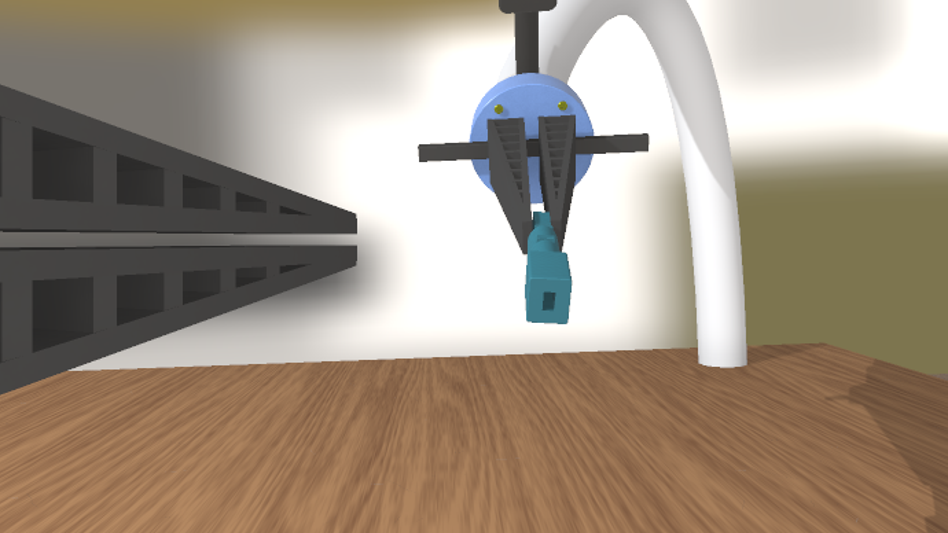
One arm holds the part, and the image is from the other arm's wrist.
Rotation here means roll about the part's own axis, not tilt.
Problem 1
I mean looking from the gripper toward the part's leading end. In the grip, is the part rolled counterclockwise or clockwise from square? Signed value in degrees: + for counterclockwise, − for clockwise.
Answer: 5

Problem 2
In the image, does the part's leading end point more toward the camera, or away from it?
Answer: Toward

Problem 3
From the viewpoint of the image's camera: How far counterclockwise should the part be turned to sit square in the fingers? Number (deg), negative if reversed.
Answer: 5
